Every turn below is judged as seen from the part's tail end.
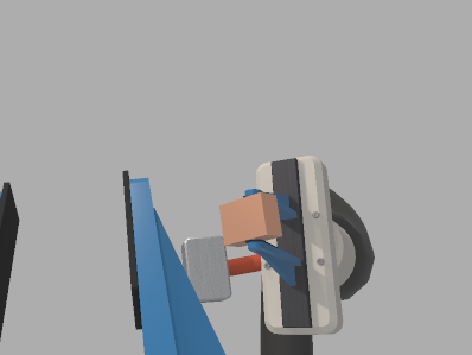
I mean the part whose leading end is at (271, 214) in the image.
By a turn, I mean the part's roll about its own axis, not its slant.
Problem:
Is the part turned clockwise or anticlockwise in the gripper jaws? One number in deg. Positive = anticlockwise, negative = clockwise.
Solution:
-4
